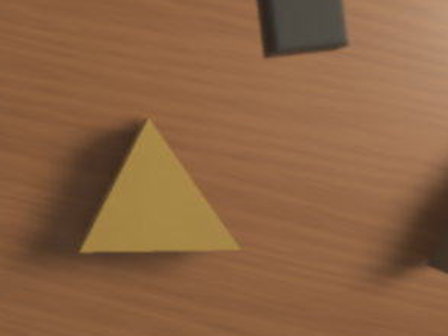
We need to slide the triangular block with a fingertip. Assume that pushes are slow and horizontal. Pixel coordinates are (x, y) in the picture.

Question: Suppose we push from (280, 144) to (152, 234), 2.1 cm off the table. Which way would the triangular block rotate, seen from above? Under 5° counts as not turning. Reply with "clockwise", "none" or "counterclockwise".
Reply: clockwise
